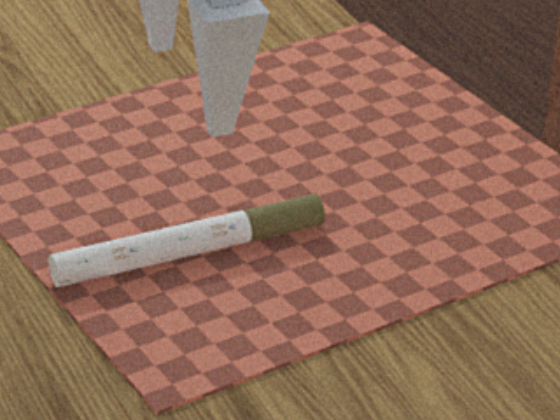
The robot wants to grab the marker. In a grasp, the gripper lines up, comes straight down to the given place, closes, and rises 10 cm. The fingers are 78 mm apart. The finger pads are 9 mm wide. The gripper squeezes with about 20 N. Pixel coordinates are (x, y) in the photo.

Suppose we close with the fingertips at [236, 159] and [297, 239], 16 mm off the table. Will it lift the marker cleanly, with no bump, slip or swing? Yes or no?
No
